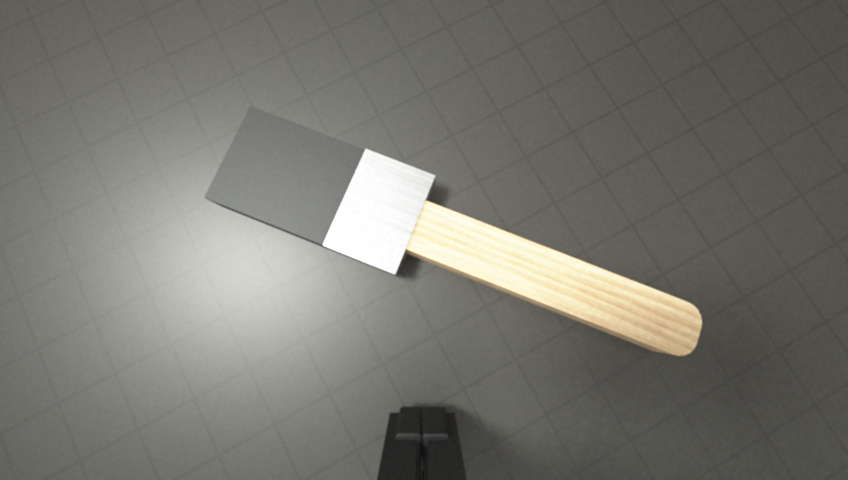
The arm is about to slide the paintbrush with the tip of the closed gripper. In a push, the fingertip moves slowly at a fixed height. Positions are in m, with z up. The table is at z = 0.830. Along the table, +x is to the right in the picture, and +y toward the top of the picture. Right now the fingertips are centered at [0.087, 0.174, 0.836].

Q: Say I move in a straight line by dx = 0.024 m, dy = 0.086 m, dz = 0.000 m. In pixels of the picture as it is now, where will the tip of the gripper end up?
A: [489, 185]

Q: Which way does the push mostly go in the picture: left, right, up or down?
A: up

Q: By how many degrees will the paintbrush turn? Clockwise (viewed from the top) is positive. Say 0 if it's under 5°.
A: -32
